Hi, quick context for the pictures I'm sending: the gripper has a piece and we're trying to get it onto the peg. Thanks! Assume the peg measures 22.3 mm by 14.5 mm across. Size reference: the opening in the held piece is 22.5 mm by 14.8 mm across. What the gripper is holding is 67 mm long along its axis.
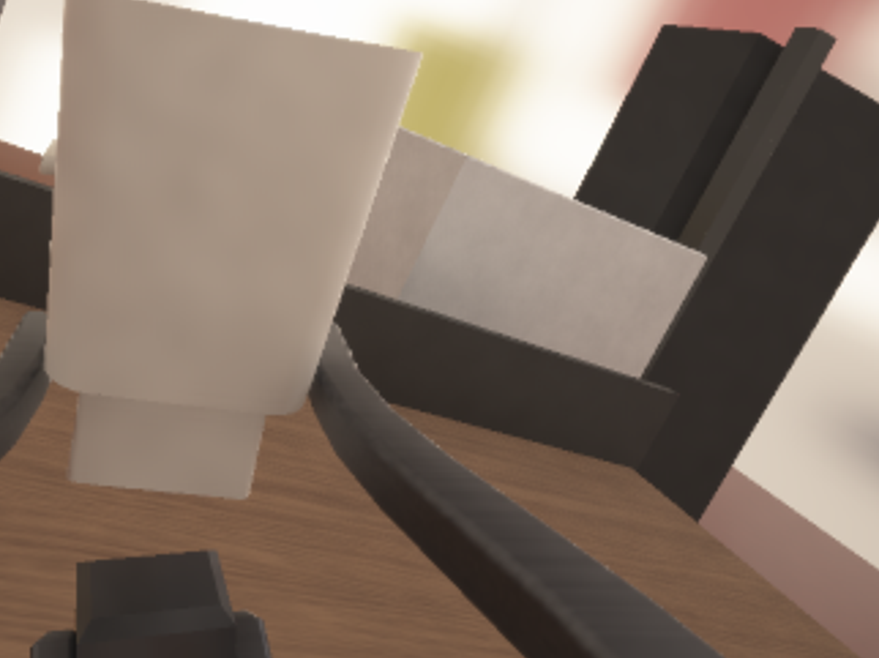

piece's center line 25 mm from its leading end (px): (185, 304)
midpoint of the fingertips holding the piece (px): (181, 332)
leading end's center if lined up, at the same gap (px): (156, 496)
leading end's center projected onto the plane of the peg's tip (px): (154, 532)
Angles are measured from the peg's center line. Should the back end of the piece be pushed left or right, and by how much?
Left, 8°
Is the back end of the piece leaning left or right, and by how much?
Right, 8°
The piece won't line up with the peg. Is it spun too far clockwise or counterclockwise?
It's spun 5° too far clockwise.
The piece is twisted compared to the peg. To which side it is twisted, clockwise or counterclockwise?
Clockwise
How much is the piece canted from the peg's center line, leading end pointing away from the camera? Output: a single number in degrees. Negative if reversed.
-1
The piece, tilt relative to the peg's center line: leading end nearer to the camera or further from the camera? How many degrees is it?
1° nearer
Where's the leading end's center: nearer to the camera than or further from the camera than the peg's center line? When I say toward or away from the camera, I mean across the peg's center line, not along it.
further
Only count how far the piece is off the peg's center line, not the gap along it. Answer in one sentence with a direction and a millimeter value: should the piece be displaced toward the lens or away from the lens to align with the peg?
It should be displaced 10.1 mm toward the lens.
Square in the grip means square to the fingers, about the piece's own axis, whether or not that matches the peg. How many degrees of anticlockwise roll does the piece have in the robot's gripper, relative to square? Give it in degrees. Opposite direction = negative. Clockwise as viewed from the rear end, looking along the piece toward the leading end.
4
